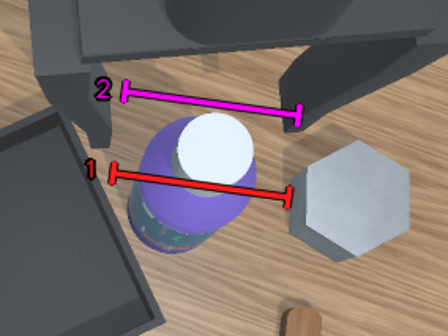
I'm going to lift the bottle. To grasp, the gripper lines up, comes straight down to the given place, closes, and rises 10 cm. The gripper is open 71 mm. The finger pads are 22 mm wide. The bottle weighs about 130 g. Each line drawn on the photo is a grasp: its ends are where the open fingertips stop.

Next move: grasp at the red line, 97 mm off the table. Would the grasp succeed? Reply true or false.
true
